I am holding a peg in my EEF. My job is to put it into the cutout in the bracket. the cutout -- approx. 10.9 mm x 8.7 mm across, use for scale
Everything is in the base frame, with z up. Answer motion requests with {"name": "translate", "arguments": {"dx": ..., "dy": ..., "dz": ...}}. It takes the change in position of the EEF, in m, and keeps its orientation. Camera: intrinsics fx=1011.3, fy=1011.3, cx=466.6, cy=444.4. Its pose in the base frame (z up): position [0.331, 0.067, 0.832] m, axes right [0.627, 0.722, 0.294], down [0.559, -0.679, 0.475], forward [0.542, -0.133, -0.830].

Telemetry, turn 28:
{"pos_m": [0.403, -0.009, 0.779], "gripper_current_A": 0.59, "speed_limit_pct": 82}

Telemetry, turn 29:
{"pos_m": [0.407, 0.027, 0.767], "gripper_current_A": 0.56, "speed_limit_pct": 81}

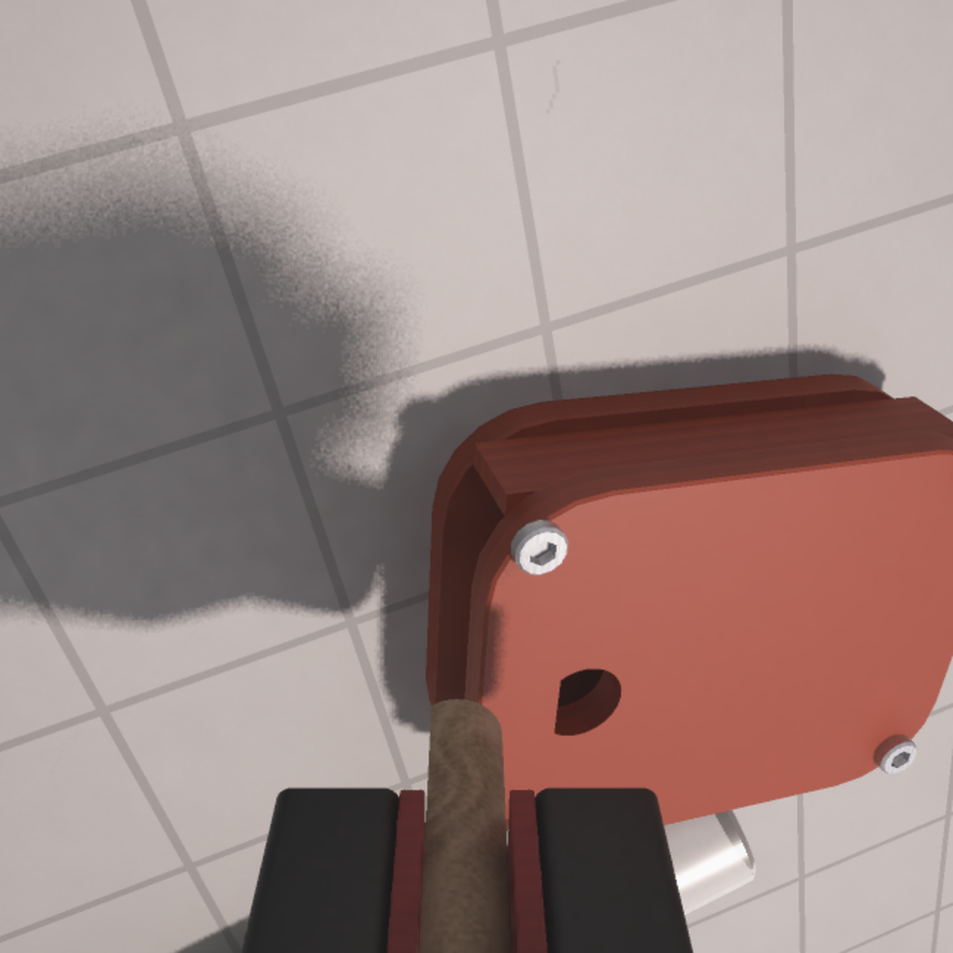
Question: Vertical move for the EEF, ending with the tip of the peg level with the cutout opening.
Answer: {"name": "translate", "arguments": {"dx": 0.000, "dy": 0.000, "dz": -0.003}}
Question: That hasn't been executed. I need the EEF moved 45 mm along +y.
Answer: {"name": "translate", "arguments": {"dx": 0.000, "dy": 0.045, "dz": 0.000}}
